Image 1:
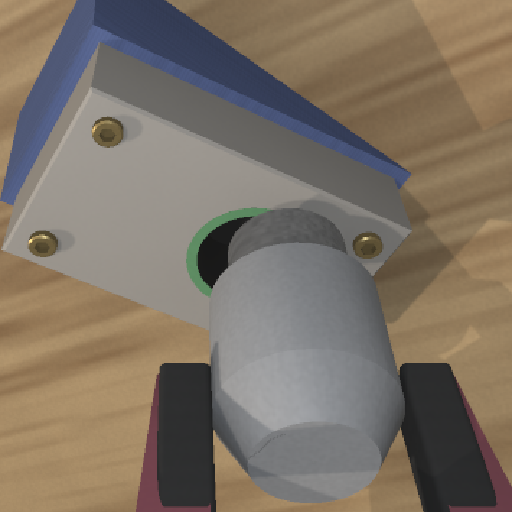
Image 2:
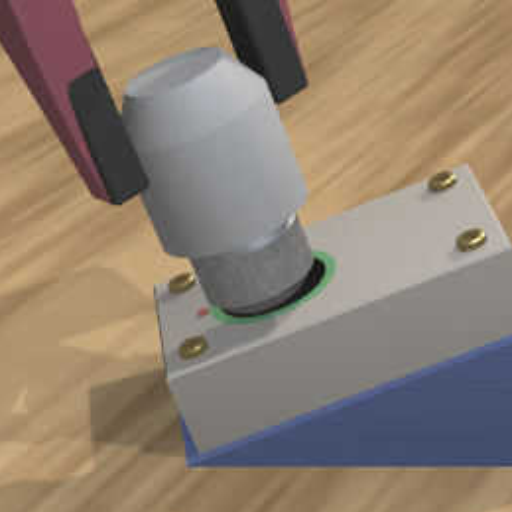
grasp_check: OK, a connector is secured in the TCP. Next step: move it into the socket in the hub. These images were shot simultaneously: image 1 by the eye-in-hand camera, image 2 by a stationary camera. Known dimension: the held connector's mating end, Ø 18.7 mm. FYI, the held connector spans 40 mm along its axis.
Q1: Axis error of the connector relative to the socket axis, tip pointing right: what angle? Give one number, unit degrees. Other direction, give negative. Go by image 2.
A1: 0

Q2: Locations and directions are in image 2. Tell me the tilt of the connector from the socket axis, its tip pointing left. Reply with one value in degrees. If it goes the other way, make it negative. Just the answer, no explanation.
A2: 0

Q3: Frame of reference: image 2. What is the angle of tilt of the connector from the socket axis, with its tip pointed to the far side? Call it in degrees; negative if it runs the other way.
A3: -2

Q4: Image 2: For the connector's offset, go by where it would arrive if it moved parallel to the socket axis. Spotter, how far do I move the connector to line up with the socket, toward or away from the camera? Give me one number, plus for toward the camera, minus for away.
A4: -8.5 mm

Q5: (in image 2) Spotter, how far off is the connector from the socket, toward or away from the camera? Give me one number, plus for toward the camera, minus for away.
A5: +8.5 mm
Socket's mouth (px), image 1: [252, 260]
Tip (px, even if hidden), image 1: [284, 241]
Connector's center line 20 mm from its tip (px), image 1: [297, 337]
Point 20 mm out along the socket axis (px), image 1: [261, 351]
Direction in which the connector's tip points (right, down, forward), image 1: [0.02, -0.53, 0.85]
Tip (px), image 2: [265, 291]
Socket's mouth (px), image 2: [272, 286]
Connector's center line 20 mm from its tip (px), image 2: [220, 184]
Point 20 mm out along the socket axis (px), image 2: [229, 182]
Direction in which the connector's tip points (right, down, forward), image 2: [0.36, 0.81, 0.47]
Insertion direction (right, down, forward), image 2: [0.35, 0.79, 0.50]
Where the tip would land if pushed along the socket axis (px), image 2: [273, 309]
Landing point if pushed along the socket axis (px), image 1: [282, 227]

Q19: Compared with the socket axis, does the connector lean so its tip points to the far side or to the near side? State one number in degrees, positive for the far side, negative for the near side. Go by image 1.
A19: -1
